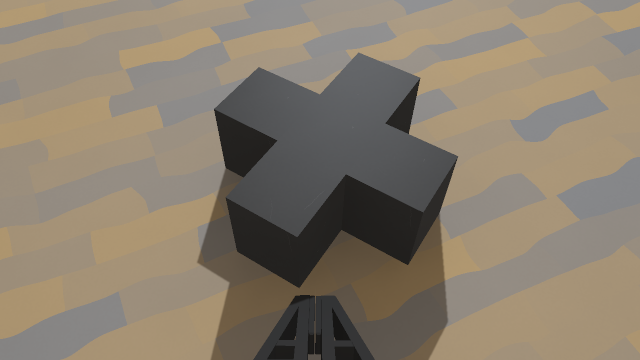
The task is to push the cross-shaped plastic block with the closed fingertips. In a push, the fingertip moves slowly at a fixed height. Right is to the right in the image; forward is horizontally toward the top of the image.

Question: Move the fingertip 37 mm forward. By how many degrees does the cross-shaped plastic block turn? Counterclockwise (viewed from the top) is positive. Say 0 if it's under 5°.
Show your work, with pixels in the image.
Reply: The push goes from (315, 304) to (316, 192).
In the image, it goes mostly up.
The center of mass is at (330, 162). Projected to the push's height, it's at (330, 168).
The push's line passes left of the center of mass.
Pushing up, left of the center of mass, turns it clockwise.
Answer: -12

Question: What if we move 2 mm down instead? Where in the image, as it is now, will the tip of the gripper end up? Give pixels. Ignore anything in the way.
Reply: (315, 308)

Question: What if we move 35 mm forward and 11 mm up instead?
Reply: (316, 177)

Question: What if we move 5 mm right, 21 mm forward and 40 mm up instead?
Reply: (337, 147)
